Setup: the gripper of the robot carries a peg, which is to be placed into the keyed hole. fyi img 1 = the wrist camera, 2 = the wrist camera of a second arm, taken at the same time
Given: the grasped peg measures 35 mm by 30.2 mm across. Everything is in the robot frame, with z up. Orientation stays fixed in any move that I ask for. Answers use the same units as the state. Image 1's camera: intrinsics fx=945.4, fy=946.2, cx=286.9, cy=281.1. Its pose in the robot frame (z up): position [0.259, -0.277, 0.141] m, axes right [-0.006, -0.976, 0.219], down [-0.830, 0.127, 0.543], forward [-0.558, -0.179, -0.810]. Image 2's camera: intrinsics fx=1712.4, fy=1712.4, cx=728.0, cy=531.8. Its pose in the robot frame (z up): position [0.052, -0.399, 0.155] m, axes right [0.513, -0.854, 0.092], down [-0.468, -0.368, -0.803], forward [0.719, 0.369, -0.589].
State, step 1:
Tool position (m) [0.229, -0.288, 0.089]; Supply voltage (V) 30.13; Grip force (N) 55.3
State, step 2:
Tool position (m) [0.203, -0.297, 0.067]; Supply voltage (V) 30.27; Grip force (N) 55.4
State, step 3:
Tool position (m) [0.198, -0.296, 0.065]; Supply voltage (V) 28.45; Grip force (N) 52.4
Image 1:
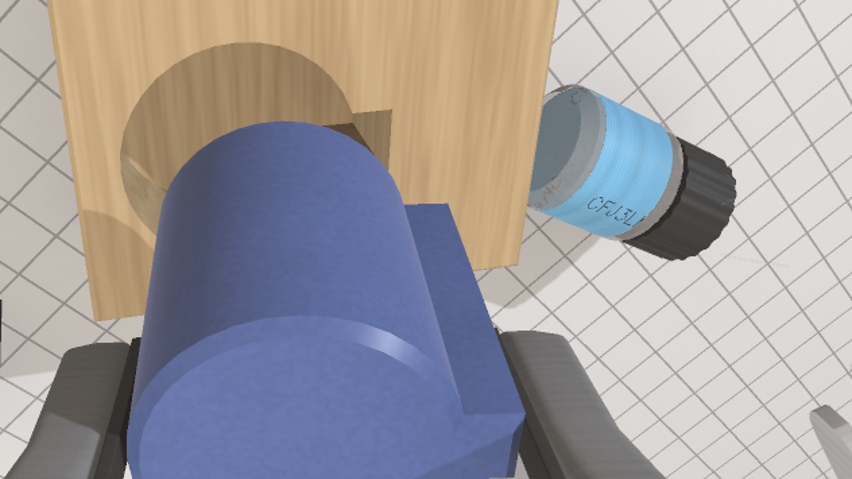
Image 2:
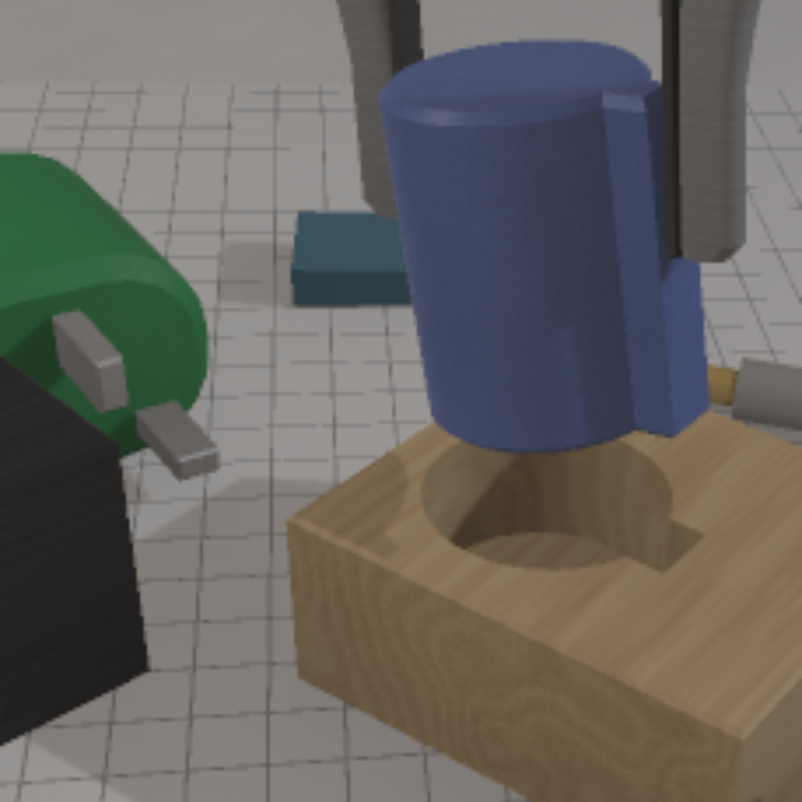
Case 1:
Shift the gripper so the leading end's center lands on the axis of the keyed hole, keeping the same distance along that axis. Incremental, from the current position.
[0.002, 0.002, 0.000]

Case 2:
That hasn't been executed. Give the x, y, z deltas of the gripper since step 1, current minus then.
[-0.031, -0.008, -0.024]
